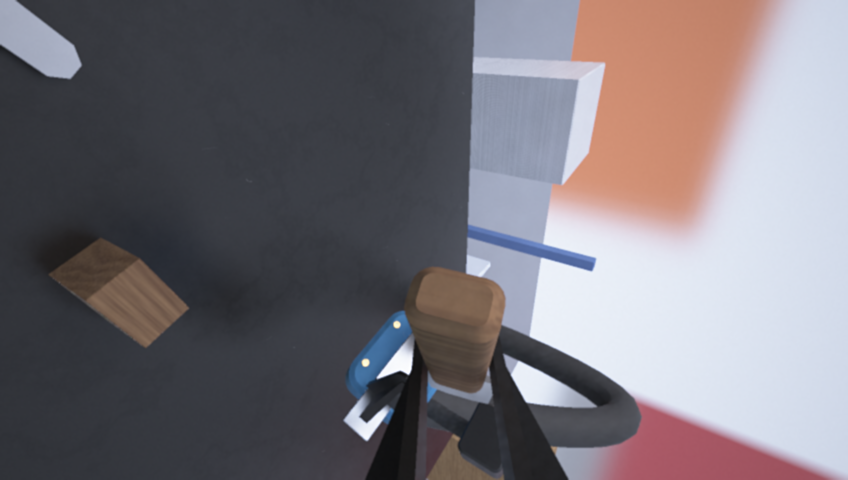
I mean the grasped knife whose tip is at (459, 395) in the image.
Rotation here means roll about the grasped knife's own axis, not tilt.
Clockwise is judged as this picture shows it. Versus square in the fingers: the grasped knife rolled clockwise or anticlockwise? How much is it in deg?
17 degrees clockwise
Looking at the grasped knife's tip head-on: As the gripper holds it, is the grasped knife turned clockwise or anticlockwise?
anticlockwise
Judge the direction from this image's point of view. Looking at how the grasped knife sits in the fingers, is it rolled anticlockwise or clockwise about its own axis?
clockwise
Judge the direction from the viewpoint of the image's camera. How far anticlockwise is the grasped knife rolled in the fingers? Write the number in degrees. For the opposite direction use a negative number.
-17
